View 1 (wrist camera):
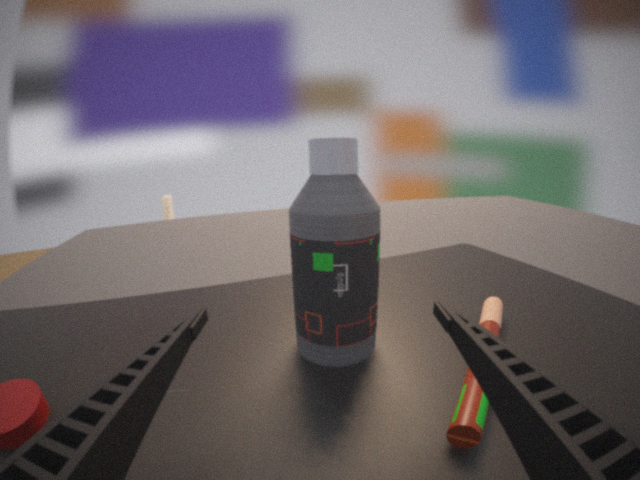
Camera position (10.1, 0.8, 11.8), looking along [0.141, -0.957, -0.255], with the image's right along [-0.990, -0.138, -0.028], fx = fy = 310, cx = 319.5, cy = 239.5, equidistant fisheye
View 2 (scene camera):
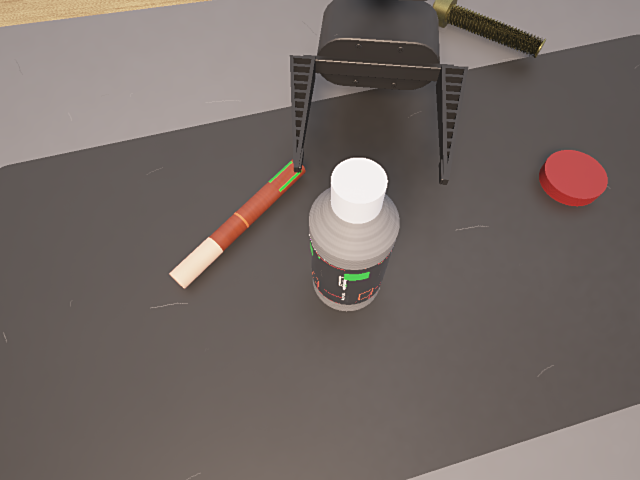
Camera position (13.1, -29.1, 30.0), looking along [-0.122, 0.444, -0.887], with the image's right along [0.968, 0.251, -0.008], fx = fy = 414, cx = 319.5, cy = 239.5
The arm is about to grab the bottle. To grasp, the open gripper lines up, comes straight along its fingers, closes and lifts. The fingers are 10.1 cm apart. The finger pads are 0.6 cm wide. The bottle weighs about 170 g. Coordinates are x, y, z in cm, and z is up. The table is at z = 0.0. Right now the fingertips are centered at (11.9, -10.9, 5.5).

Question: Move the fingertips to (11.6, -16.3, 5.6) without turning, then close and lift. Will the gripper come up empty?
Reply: No.

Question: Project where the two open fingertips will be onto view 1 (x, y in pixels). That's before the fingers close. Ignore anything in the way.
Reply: (253, 269) and (420, 264)

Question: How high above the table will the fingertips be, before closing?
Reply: 5.6 cm

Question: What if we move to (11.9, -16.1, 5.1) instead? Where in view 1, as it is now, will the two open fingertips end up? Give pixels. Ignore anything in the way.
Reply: (247, 278) and (415, 273)

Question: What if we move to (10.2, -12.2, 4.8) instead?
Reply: (252, 316) and (457, 307)

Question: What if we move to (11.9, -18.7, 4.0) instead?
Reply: (263, 278) and (408, 274)

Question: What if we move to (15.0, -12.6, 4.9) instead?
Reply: (175, 303) and (365, 301)

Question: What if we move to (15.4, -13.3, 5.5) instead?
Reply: (173, 287) and (357, 285)

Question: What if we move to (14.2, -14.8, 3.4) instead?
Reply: (208, 310) and (377, 307)

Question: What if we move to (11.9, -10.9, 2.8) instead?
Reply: (217, 361) and (426, 355)
